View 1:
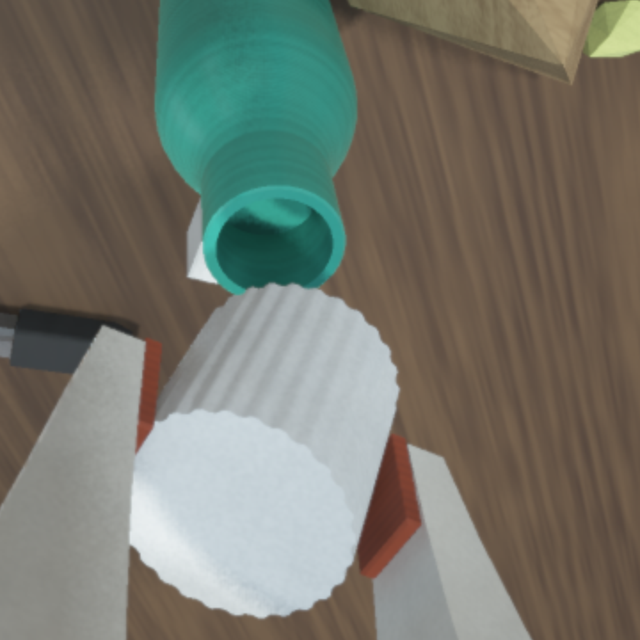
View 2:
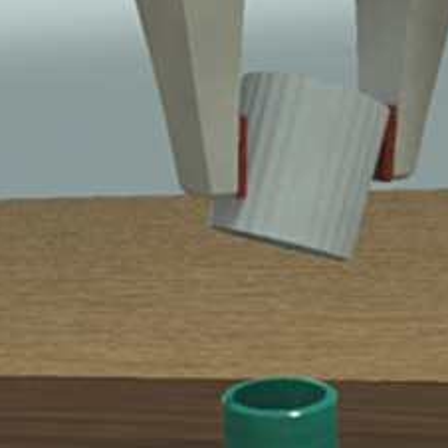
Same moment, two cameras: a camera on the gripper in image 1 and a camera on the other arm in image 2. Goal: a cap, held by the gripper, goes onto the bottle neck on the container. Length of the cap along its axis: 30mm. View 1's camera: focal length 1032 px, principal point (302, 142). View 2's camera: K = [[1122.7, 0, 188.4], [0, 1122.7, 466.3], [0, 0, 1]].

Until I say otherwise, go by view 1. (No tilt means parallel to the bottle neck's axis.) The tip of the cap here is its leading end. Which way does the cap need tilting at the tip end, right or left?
Left
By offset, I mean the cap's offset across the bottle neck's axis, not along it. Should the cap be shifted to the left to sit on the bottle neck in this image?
Yes
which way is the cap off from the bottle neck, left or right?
right
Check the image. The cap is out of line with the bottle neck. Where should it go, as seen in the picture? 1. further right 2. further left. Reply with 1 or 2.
2
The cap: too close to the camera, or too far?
Too close
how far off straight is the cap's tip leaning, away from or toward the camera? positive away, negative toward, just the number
+11°
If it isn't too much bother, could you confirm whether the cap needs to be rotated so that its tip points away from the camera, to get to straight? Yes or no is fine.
No
